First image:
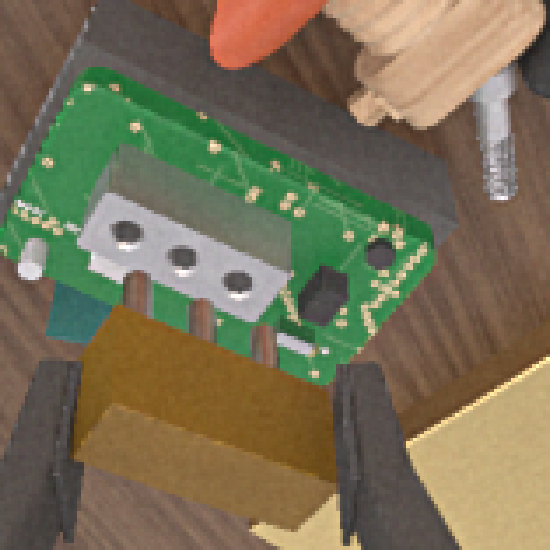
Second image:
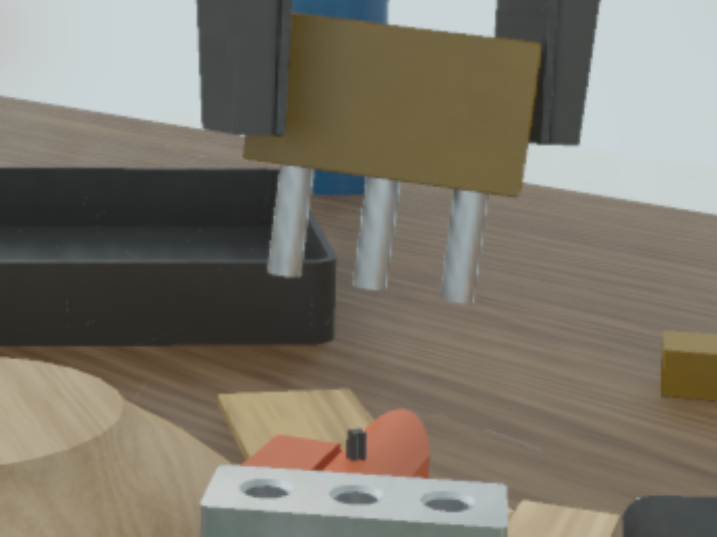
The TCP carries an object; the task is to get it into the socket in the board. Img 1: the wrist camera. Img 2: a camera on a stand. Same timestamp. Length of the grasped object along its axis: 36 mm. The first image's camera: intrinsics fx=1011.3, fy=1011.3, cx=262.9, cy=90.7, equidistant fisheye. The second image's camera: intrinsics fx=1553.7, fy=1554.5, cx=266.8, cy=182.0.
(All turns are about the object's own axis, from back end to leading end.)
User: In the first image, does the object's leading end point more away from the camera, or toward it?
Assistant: Away
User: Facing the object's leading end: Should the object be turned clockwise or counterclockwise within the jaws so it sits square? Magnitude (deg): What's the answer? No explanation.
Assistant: Clockwise, 31.7 degrees
